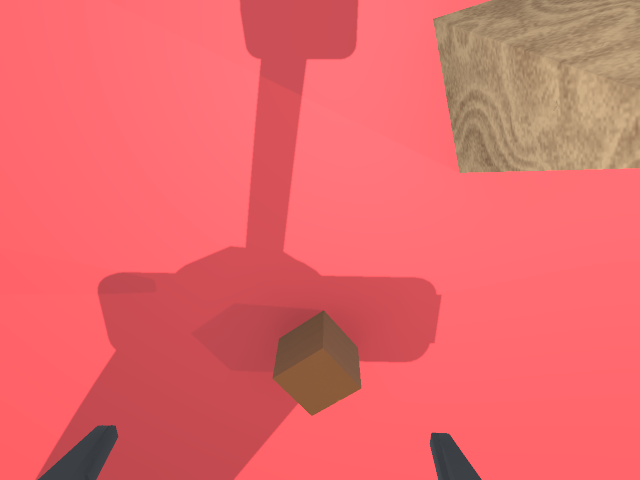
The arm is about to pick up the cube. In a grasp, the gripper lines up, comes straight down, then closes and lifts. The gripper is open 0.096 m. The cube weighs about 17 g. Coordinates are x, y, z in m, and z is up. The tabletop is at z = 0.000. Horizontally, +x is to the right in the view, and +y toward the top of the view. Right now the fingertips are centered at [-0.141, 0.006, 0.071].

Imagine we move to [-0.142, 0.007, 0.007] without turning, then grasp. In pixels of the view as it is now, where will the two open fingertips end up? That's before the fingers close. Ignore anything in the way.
[176, 309] and [397, 313]

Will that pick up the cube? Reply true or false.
false
